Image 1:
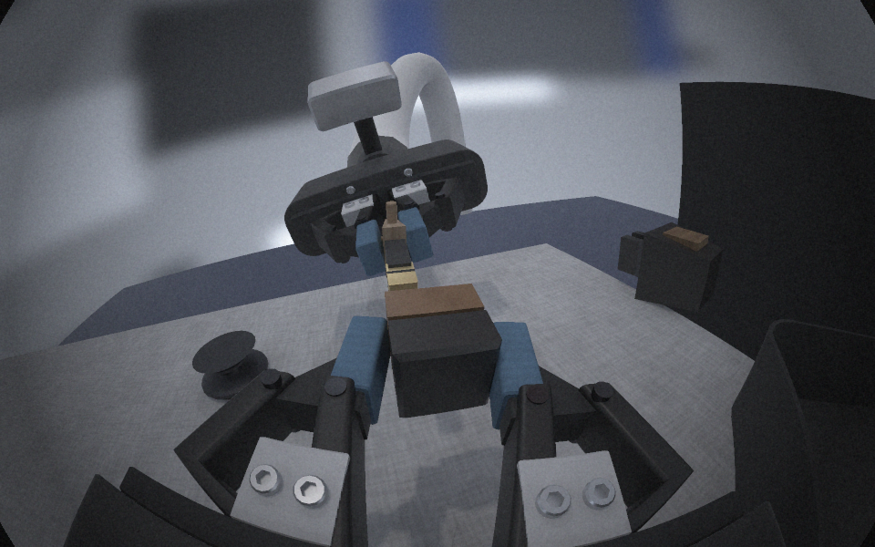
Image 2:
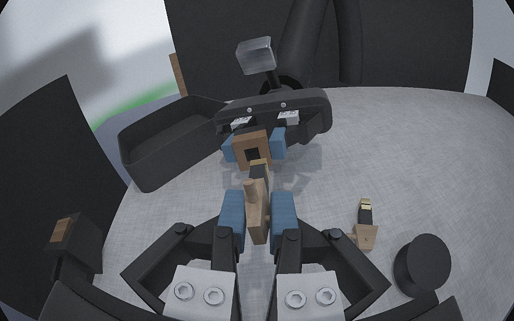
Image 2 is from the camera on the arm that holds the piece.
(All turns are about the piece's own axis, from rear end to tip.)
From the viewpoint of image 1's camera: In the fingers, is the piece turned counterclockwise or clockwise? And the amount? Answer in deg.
13.1 degrees clockwise

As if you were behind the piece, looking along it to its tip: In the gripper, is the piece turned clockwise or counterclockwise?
Counterclockwise

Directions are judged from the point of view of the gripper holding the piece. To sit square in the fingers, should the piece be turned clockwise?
Yes
